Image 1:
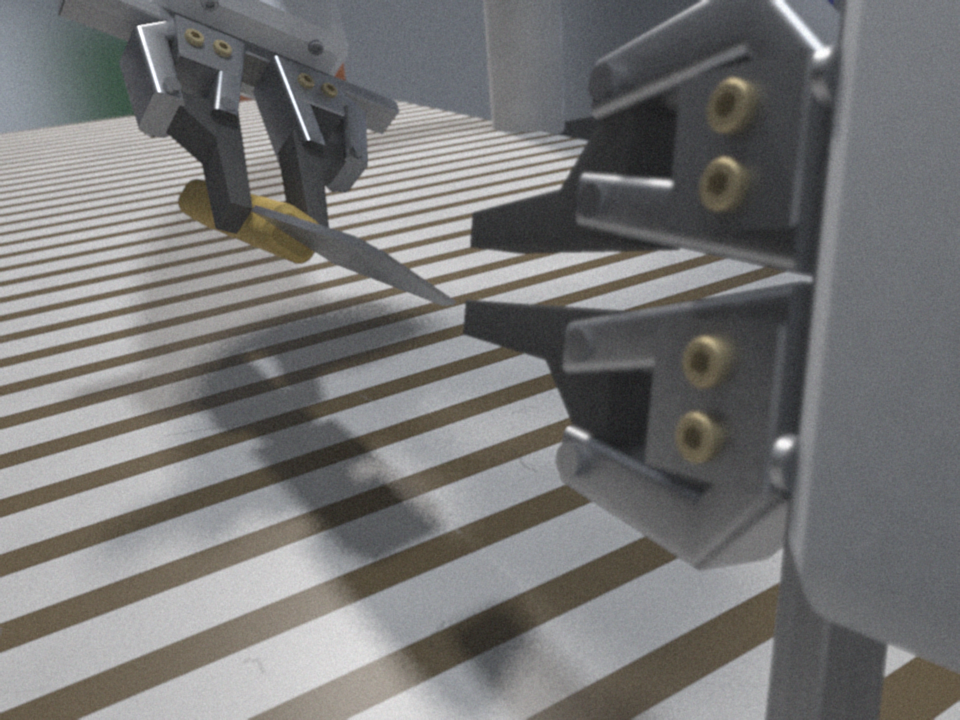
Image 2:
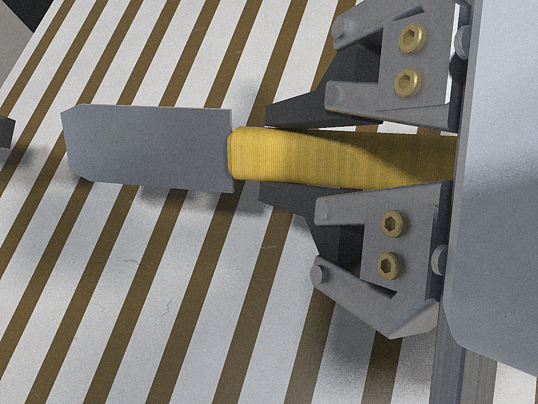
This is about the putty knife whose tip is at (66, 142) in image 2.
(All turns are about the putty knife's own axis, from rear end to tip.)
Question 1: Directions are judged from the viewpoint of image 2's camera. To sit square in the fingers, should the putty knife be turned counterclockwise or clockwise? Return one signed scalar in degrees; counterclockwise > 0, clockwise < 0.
-17
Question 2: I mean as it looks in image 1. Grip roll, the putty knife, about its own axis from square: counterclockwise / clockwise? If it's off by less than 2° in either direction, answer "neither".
clockwise
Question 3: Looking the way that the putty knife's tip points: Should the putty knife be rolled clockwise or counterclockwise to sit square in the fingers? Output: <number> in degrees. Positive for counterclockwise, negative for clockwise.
-17
